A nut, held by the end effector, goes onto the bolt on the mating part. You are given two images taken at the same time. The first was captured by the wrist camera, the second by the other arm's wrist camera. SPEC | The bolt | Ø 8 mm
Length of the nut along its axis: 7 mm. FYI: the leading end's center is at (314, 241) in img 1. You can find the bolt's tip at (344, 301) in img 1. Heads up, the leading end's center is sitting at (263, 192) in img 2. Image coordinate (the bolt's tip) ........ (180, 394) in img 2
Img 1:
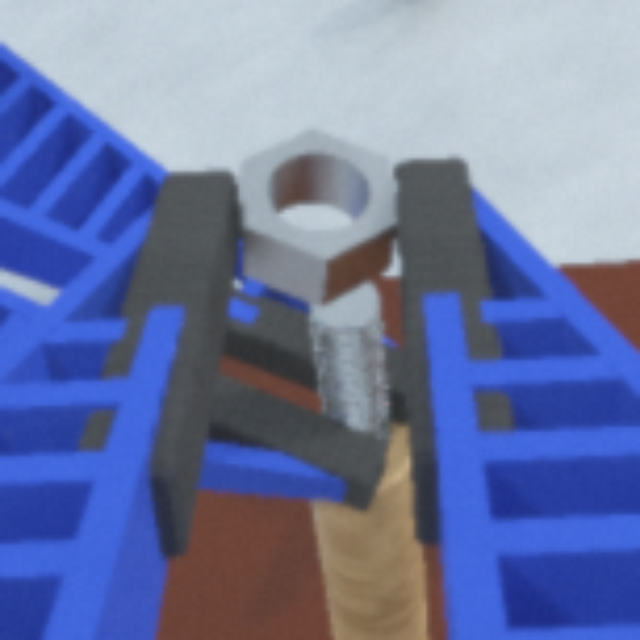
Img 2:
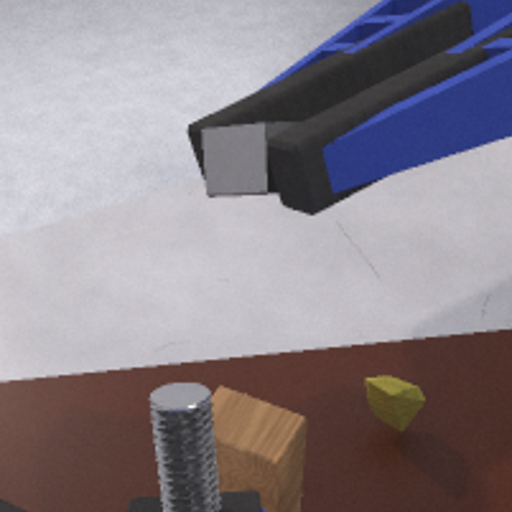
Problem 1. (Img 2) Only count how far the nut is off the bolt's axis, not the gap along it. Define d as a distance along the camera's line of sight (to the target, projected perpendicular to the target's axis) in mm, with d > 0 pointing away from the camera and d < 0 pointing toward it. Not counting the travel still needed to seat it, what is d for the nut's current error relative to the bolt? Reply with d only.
3.8

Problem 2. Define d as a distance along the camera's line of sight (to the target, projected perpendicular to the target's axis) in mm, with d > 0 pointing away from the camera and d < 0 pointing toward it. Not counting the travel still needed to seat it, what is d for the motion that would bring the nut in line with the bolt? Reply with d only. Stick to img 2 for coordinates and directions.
-3.8
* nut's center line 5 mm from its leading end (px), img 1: (317, 204)
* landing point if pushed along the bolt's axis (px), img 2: (269, 375)
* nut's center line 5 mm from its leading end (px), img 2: (261, 144)

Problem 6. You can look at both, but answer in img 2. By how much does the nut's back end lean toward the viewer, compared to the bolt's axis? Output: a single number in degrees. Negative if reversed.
-9
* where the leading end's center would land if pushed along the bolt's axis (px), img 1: (333, 394)

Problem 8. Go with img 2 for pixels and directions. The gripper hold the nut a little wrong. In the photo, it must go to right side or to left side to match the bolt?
Left side

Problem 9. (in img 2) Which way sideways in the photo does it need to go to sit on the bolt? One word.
left

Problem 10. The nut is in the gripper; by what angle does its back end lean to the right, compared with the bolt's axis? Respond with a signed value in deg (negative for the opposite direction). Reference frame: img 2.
0
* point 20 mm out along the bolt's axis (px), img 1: (329, 168)

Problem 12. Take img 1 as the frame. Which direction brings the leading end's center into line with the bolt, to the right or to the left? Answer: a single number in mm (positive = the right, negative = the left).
+2.2

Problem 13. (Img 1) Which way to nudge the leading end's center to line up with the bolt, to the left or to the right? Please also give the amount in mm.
right, 2.2 mm

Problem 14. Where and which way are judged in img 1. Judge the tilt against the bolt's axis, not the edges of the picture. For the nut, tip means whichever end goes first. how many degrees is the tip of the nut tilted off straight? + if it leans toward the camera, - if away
-5°

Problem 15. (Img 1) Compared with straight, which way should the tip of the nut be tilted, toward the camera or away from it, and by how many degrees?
Toward the camera, 5°
